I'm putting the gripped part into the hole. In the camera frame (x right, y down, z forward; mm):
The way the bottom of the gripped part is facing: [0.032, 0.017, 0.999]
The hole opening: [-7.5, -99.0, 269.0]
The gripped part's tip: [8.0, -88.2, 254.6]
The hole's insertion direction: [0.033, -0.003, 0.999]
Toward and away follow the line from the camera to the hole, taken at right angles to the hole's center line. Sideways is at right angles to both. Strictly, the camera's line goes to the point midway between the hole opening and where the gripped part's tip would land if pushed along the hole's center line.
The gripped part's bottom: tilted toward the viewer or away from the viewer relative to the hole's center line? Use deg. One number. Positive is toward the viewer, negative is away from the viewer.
1

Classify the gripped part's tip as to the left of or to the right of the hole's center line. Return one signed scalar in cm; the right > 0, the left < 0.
1.5

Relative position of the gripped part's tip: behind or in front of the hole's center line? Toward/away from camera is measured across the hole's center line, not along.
in front
